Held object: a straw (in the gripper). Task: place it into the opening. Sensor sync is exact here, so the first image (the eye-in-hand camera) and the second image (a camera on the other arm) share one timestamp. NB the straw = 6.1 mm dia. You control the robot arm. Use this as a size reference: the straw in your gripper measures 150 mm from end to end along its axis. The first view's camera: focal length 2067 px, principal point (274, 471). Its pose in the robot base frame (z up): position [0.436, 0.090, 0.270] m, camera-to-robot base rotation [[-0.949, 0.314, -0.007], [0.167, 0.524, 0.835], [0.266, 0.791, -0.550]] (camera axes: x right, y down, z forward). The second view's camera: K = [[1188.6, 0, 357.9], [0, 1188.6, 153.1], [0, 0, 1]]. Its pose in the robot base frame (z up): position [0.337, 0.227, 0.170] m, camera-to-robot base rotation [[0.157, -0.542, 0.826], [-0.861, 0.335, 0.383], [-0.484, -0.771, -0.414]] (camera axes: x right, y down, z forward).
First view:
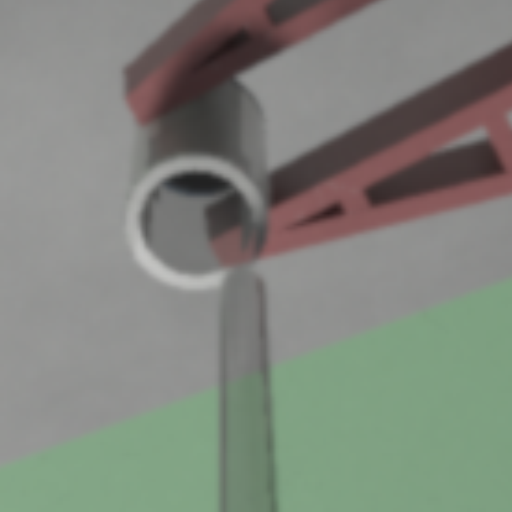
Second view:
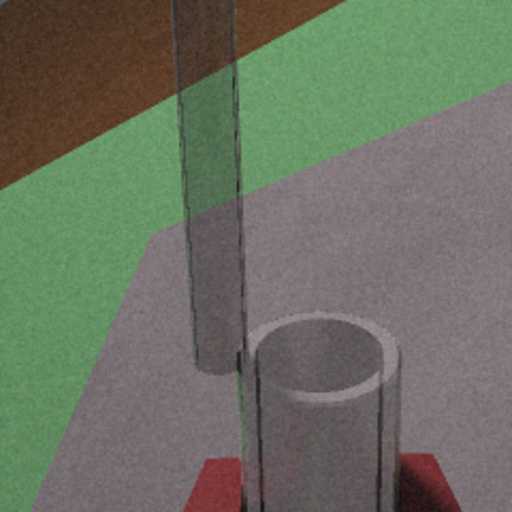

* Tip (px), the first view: (242, 291)
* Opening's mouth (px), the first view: (196, 223)
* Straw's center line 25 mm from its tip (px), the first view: (244, 378)
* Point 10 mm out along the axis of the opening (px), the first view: (195, 254)
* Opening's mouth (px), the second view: (319, 353)
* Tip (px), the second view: (221, 358)
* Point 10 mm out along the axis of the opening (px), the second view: (318, 276)
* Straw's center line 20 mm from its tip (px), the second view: (212, 197)
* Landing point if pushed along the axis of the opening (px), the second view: (221, 360)
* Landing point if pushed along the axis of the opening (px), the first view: (242, 290)

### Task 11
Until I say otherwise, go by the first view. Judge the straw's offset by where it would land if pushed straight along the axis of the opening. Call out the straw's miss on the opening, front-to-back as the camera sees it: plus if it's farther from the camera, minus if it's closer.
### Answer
+9.1 mm

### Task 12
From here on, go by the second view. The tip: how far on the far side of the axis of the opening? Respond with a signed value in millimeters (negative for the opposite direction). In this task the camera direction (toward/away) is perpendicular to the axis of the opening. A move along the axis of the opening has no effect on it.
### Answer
-0.4

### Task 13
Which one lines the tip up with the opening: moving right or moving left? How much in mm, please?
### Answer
10.8 mm right

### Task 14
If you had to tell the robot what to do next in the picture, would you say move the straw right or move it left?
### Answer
I'd say move it right.
